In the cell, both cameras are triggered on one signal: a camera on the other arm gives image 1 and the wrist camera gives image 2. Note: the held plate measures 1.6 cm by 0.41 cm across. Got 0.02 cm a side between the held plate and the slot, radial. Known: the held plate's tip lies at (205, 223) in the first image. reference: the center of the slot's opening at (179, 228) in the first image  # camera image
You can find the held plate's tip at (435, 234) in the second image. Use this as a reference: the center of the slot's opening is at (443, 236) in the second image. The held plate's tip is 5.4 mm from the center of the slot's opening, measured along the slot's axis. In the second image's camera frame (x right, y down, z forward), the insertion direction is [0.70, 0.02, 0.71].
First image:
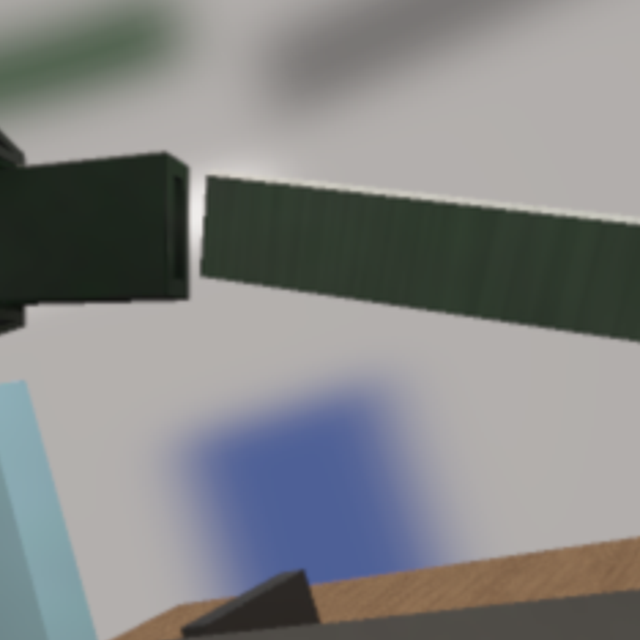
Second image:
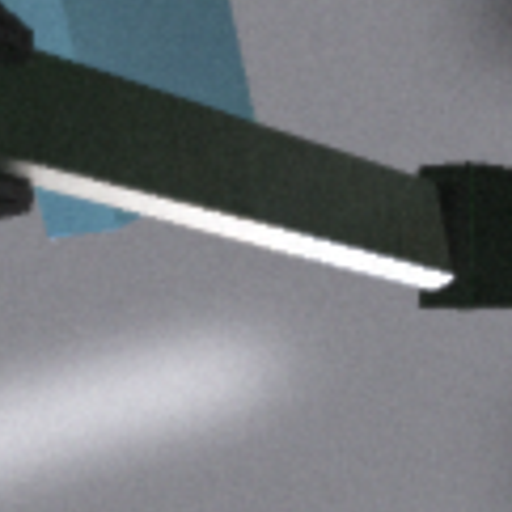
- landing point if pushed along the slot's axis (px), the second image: (456, 236)
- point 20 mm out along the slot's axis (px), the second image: (359, 232)
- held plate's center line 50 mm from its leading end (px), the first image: (552, 269)
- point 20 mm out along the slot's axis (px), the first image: (302, 220)
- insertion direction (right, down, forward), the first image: [-0.93, 0.00, 0.36]
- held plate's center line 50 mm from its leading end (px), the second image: (164, 154)
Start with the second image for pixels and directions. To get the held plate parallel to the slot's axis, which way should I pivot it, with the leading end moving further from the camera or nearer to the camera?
further
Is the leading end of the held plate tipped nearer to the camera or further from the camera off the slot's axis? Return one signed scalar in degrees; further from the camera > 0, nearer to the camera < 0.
-7
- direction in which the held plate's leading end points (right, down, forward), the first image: [-0.95, -0.17, 0.26]
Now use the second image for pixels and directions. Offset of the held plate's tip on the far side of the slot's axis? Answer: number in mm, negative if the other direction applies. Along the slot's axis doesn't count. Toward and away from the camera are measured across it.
-2
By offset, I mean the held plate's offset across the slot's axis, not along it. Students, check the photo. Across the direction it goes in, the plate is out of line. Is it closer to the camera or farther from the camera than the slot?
Closer
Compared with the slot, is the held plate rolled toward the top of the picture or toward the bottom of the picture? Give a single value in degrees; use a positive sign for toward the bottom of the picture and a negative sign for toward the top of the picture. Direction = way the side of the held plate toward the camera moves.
-21
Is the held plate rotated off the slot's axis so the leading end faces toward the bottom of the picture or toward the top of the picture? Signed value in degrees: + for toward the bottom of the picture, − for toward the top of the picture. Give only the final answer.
9
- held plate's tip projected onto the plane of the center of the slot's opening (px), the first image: (173, 226)
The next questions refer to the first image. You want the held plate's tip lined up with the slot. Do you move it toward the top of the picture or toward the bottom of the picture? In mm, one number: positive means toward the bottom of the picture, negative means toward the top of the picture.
0
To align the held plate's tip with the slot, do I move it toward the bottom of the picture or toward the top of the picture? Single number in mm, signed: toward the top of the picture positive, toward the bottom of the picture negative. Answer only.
0
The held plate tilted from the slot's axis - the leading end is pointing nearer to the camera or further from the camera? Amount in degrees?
nearer, 4°
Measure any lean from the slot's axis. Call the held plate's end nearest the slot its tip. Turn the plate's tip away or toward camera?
away
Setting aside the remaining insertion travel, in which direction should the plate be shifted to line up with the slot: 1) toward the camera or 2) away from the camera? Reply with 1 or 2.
2
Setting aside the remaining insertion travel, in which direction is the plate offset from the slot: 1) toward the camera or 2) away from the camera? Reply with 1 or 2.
1
